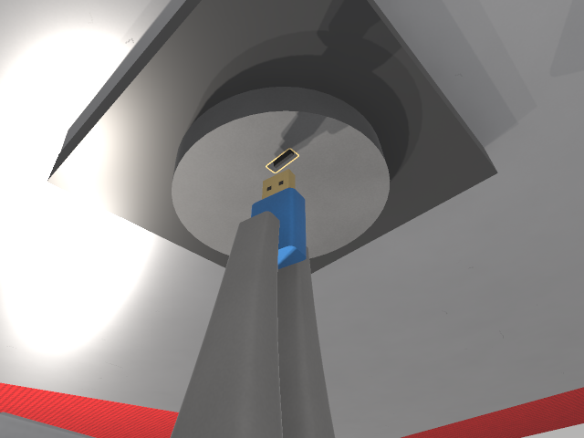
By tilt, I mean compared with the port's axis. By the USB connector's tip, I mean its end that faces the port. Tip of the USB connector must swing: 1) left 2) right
1

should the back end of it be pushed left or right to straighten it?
right

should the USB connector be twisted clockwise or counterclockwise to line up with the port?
counterclockwise

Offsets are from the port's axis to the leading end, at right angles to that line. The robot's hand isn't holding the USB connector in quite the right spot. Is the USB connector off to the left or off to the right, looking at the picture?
It's off to the left.

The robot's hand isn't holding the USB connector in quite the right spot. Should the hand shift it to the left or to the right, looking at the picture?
It should shift it to the right.

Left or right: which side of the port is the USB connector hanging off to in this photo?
left

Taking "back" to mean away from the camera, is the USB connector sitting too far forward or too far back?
too far back

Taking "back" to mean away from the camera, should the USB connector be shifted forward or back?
forward
